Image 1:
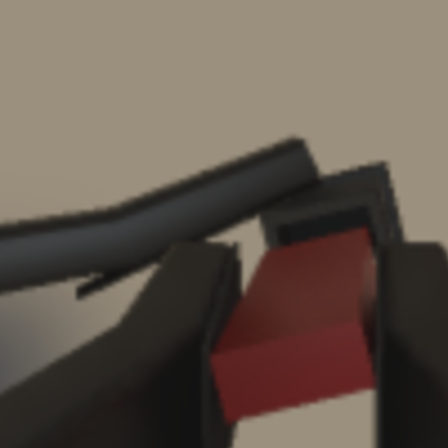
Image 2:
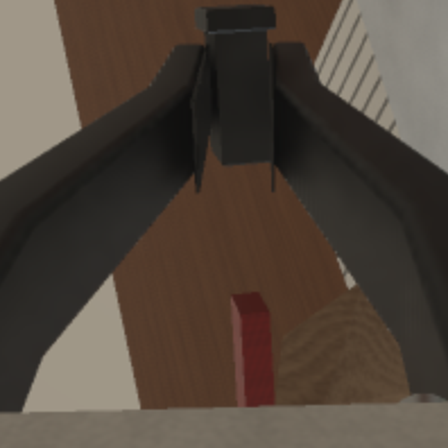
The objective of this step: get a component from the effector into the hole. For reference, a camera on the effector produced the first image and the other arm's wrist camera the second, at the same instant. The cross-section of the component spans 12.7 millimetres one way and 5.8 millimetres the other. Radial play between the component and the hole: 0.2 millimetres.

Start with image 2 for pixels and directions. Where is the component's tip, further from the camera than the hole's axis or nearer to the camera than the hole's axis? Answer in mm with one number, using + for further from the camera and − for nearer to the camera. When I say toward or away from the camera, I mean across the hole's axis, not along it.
0

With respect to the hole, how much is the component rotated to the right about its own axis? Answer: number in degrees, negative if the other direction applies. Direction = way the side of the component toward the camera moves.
0

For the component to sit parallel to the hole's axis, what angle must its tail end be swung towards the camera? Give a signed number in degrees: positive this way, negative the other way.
0

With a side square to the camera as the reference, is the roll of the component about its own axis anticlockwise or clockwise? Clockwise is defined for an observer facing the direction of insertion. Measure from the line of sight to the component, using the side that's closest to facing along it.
Clockwise

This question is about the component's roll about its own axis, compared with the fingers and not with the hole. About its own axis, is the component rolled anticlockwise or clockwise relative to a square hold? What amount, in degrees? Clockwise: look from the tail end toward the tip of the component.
14° anticlockwise
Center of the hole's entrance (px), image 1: (326, 237)
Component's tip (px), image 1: (321, 262)
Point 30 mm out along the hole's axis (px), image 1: (319, 262)
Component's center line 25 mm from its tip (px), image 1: (314, 288)
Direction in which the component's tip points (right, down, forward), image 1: [0.02, -0.12, 0.99]
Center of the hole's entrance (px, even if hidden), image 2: (241, 157)
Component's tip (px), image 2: (249, 302)
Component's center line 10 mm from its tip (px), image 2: (252, 351)
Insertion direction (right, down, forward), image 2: [-0.05, -1.00, -0.07]
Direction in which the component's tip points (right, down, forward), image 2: [-0.05, -1.00, -0.08]
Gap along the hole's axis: 30 mm
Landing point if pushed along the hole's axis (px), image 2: (241, 157)
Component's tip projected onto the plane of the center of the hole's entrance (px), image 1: (328, 237)

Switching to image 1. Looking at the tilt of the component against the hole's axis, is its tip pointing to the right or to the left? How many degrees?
0°
